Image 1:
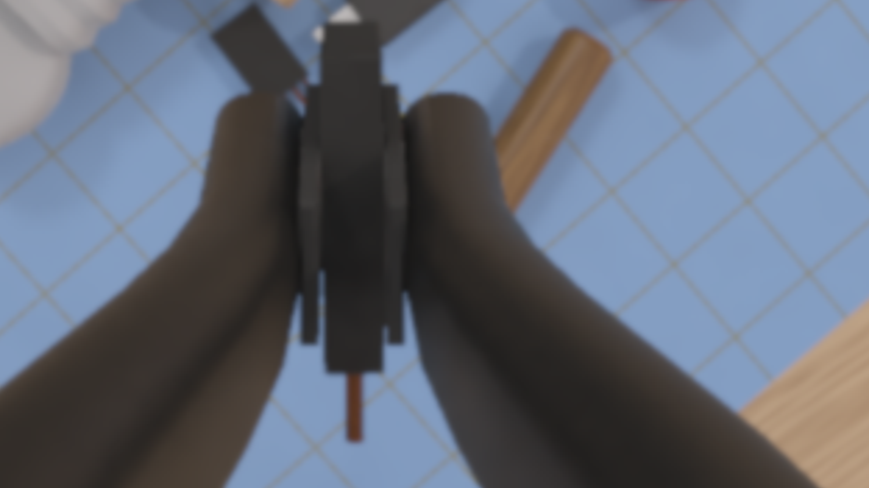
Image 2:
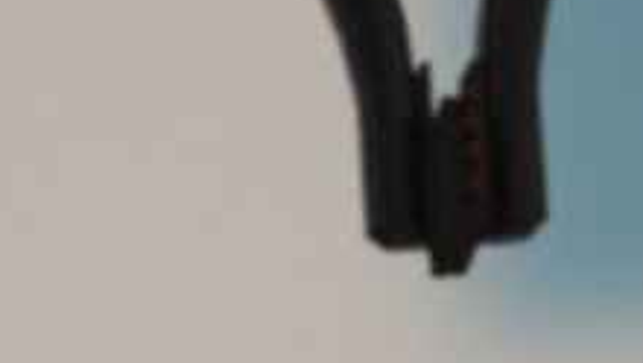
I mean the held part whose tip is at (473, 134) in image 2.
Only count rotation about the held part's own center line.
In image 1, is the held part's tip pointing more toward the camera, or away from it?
away

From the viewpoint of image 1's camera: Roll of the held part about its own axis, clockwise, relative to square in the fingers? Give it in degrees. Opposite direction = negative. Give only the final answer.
0
